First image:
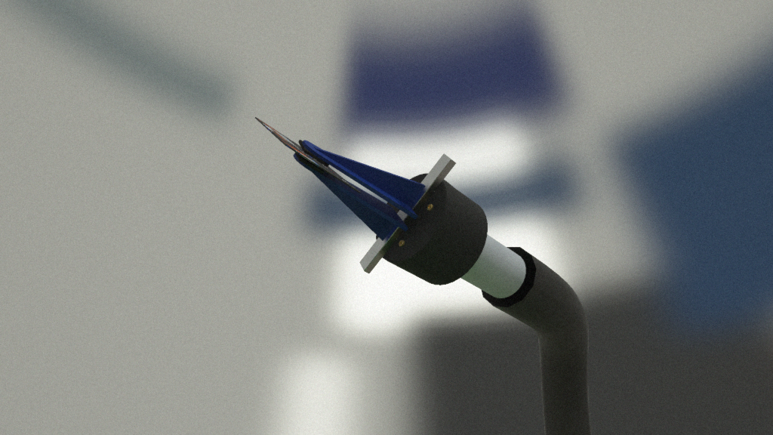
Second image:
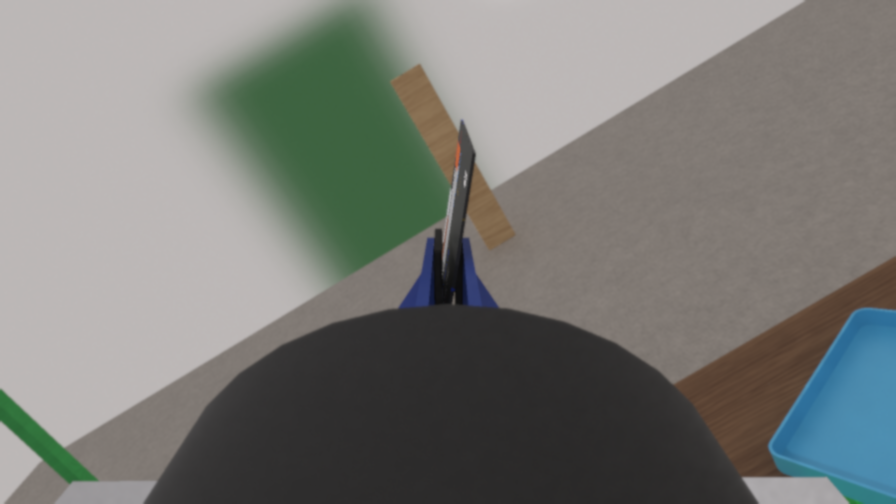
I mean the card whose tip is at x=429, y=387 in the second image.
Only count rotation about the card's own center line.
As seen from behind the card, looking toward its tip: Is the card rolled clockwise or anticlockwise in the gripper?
anticlockwise

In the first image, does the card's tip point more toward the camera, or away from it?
toward
